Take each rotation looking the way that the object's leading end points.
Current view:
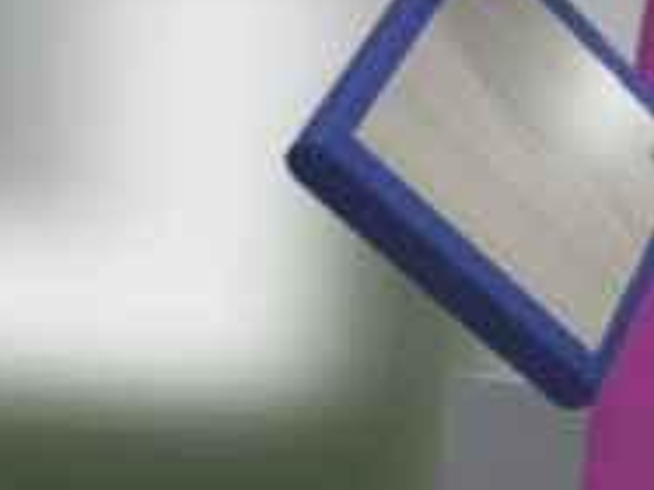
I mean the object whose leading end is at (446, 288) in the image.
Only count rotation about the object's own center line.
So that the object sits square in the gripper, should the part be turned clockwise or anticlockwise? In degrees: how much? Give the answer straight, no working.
Anticlockwise, 22 deg
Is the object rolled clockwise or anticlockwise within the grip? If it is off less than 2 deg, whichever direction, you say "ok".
Clockwise
